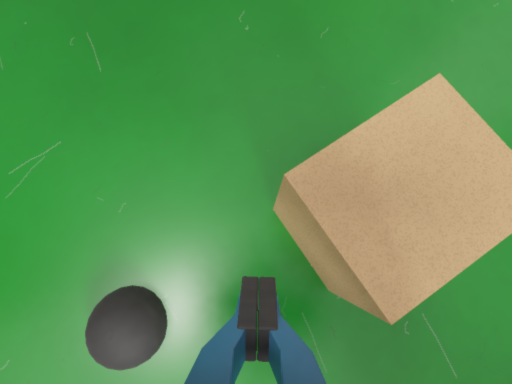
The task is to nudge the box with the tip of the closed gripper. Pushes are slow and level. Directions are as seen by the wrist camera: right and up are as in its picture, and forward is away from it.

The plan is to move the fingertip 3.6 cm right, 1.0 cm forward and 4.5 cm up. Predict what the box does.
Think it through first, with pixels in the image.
The push goes from [258, 291] to [337, 184].
In the image, it goes mostly up.
The center of mass is at [372, 205]. Projected to the push's height, it's at [396, 195].
The push's line passes left of the center of mass.
Pushing up, left of the center of mass, turns it clockwise.
Answer: It slides, and turns clockwise by about 20° (seen from above).

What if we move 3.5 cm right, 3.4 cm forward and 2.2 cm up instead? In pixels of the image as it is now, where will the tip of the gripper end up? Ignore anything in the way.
[323, 228]

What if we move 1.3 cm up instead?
[258, 259]

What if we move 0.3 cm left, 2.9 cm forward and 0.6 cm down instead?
[252, 283]

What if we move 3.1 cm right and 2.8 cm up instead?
[333, 224]
